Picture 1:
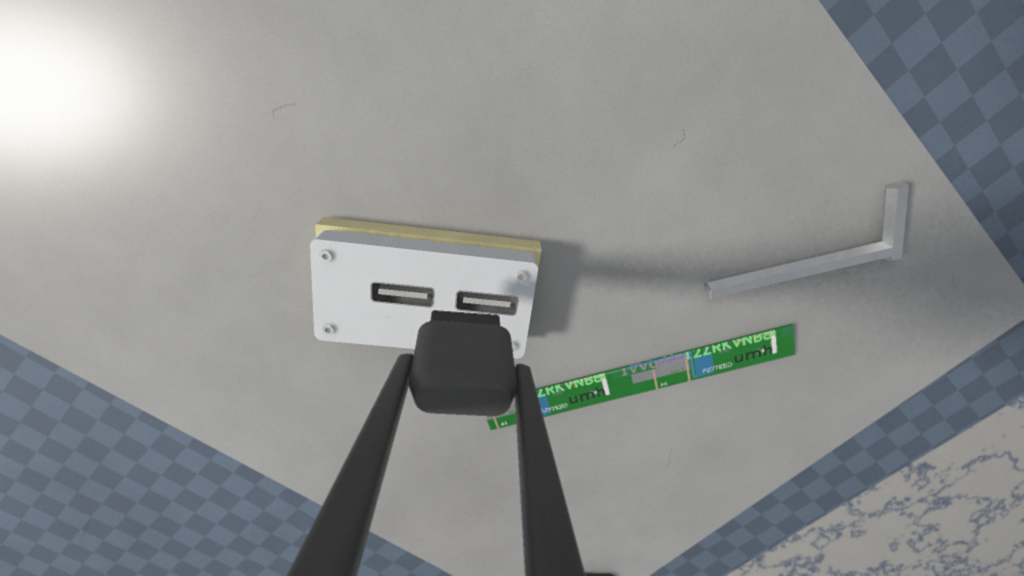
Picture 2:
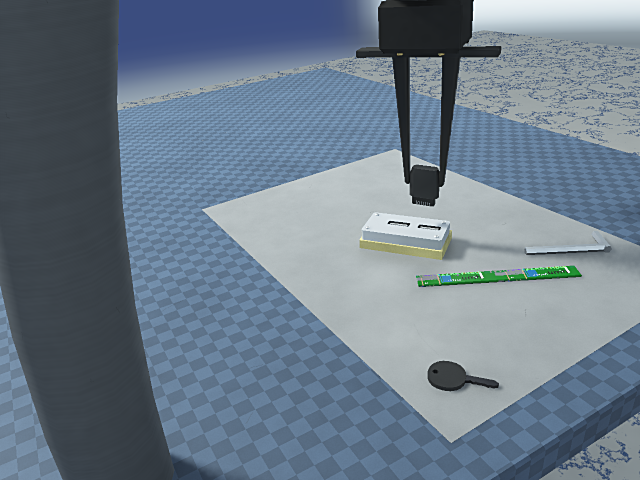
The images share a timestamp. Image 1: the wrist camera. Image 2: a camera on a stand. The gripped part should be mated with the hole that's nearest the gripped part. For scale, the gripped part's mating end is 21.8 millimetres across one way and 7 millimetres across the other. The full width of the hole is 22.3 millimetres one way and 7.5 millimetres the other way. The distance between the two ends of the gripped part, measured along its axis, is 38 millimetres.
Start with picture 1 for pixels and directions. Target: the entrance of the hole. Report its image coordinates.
(486, 303)
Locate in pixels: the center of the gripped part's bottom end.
(465, 321)
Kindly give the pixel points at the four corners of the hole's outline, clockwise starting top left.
(457, 291), (517, 297), (515, 315), (455, 309)
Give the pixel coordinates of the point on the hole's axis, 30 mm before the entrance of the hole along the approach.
(485, 346)
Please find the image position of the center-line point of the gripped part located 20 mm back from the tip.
(464, 358)
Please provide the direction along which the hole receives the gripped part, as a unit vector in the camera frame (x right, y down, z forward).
[-0.03, -0.42, 0.91]
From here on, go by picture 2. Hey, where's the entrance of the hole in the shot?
(429, 227)
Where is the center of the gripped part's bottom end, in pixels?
(423, 203)
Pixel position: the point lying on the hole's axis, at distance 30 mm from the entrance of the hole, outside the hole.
(429, 199)
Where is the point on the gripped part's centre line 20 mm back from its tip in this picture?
(424, 185)
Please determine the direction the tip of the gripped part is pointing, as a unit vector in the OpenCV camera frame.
[0.06, 0.84, 0.54]
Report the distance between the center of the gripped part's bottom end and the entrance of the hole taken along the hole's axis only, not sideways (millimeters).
23 mm
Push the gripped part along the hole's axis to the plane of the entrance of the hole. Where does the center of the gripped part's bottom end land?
(423, 224)
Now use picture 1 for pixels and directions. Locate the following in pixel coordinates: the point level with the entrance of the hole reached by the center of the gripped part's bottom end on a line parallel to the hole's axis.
(468, 291)
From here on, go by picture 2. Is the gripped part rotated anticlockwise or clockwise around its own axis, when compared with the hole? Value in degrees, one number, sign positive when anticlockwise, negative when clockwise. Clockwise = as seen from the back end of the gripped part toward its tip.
0
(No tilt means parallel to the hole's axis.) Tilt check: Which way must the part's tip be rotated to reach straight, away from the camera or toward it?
The tip must be rotated 3° toward the camera.
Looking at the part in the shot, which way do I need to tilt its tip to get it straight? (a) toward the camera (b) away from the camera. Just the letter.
a
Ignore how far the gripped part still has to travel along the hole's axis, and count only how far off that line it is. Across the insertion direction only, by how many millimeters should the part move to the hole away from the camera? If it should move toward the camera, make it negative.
-6 mm
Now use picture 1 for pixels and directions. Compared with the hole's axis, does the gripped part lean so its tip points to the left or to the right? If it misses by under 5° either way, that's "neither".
neither
